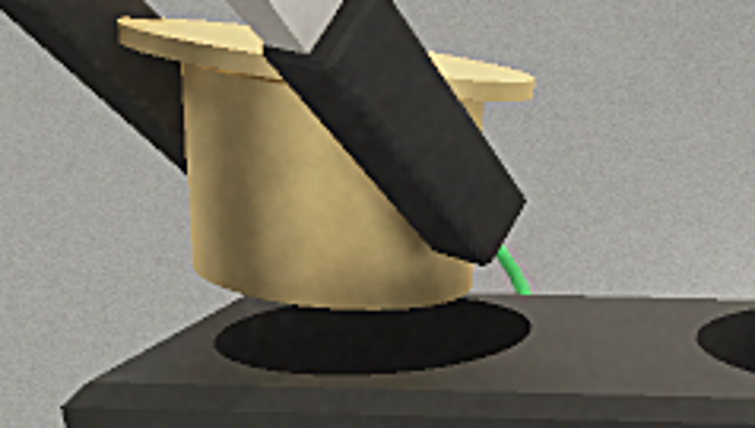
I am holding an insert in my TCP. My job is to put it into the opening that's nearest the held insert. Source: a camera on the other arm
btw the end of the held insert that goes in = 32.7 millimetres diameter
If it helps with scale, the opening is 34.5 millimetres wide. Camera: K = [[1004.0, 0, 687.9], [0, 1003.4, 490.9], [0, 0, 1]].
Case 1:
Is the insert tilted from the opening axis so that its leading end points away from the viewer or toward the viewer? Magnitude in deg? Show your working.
If it were straight, the insert would be seen about 78° from end-on
It's seen about 75° from end-on
Its rear end leans 78 - 75 = 3° toward the viewer, so its leading end points away from the viewer
=> 3° away

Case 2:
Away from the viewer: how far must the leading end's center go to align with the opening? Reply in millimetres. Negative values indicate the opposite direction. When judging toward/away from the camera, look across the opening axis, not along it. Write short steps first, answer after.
Leading end at [338, 271], opening at [378, 329]
Gap along the axis ≈ 3.7 mm
Pushed straight in, it lands at [342, 300]
Its miss has a component of 31.4 px away from the viewer
Scale that way ≈ 2.03 px/mm
Offset = 31.4 / 2.03 = 15.5 mm
=> -15.5

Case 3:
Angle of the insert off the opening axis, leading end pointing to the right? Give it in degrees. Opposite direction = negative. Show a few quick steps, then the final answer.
Leading end at [338, 271]
10 mm back along its center line: [338, 189]
If it were straight, that would be at [328, 187]
The difference has a component of 10.3 px to the right
At about 8.75 px/mm, that's 10.3 / 8.75 = 1.2 mm
Its rear end leans asin(1.2 / 10) = 7° that way, so its leading end points to the left
=> -7
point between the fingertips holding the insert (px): [345, 187]
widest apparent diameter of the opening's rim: 318 px
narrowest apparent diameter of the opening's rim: 79 px
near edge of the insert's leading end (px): [339, 309]
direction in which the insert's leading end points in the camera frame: [-0.15, 0.90, 0.42]
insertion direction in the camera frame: [-0.02, 0.91, 0.41]
